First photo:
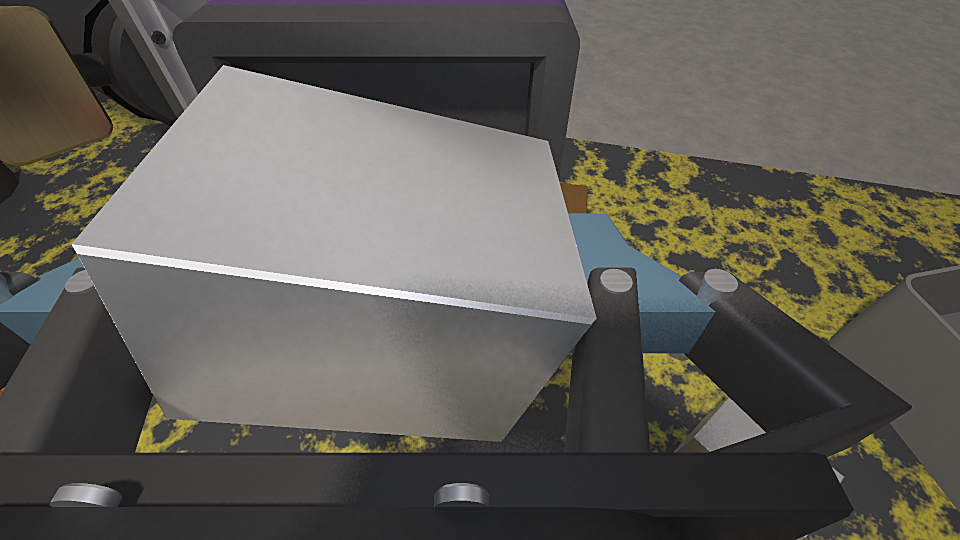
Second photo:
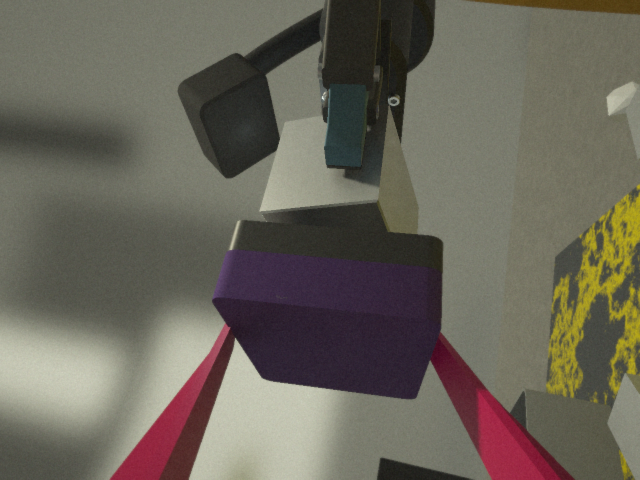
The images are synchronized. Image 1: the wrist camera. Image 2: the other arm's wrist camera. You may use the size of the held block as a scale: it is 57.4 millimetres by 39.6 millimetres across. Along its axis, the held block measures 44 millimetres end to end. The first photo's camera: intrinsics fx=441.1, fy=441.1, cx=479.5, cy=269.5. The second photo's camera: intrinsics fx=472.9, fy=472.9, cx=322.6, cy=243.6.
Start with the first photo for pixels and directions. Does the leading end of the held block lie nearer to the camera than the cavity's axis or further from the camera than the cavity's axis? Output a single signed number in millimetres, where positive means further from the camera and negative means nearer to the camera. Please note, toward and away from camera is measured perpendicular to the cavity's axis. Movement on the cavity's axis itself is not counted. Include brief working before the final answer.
The first photo: leading end at (386, 191), cavity at (396, 160)
The second photo: leading end at (343, 257), cavity at (341, 290)
Let g be the gap along the axis, d the offset away from the first photo's camera, and s the offset to the right in the first photo
s ≈ -0.6 mm
In the first photo it looks 6.6 mm out along the axis: 0.57 g + 0.82 d = 6.6
In the second photo it looks 11.5 mm out along the axis: 0.9 g + 0.18 d - 0.39 s = 11.5
Solving: g = 12.7 mm, d = -0.8 mm
Final answer: -0.8
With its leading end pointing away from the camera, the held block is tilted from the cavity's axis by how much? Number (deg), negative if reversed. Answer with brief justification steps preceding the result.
Leading end at (386, 191)
30 mm back along its center line: (367, 302)
If it were straight, that would be at (359, 302)
The difference has a component of 1.5 px nearer to the camera
At about 3.69 px/mm, that's 1.5 / 3.69 = 0.4 mm
Its back end leans asin(0.4 / 30) = 1° that way, so its leading end points further from the camera
Final answer: 1
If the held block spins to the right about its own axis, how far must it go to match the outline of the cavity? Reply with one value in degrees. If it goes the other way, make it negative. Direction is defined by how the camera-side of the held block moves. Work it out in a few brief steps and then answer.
Across its leading end, its midline runs from (241, 163) to (512, 215)
Matched to the cavity, that would run from (251, 194) to (518, 187)
So it's rolled about 15° to the right
Final answer: -15
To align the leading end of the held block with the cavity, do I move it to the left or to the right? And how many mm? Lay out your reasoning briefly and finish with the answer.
Leading end at (386, 191), cavity at (396, 160)
Gap along the axis ≈ 12.6 mm
Pushed straight in, it lands at (394, 157)
Its miss has a component of 2.6 px to the left
Scale that way ≈ 4.46 px/mm
Offset = 2.6 / 4.46 = 0.6 mm
Final answer: Right, 0.6 mm
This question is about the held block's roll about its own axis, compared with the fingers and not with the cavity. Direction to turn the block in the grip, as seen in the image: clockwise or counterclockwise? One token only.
counterclockwise
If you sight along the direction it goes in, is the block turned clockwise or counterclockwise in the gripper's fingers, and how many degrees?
Clockwise, 15 degrees
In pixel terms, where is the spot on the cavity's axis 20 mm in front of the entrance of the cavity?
(383, 217)
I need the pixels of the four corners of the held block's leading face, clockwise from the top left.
(229, 68), (543, 141), (488, 271), (251, 234)
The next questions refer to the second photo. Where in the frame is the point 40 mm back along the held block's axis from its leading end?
(356, 173)
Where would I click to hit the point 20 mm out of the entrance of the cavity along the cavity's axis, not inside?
(348, 240)
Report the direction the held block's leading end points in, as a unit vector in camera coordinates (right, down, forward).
[-0.15, 0.82, -0.55]
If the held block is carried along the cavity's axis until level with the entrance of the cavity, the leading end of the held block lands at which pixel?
(338, 289)
